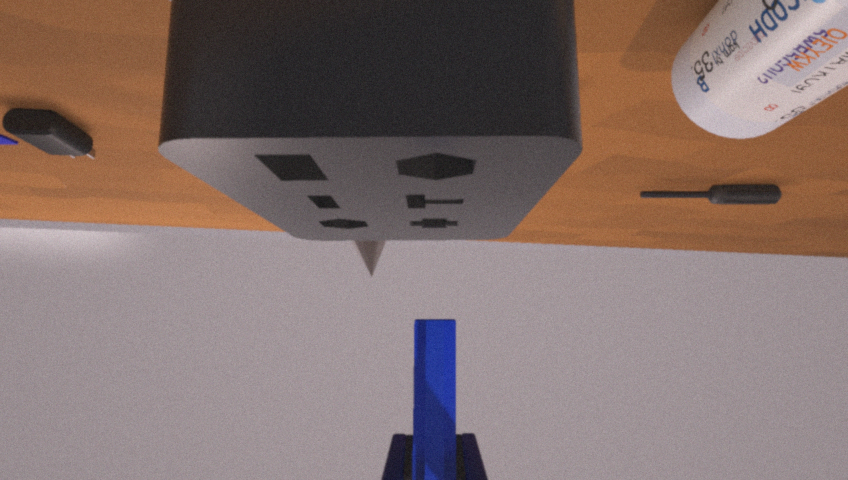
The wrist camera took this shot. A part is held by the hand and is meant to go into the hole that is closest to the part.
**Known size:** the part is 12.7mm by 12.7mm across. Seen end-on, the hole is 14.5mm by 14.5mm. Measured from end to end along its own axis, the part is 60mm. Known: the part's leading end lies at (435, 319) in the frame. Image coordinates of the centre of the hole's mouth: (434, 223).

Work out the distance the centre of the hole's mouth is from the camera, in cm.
15.9 cm

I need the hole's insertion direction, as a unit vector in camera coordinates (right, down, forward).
[0.00, -0.99, 0.16]

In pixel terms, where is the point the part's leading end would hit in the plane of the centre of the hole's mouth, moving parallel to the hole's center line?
(434, 224)

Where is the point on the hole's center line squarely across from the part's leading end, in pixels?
(435, 319)

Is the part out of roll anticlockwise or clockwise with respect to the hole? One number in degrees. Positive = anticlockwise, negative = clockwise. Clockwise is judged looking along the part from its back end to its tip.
0

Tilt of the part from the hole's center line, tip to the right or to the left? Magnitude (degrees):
right, 1 deg

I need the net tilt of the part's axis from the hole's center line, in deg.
1 deg
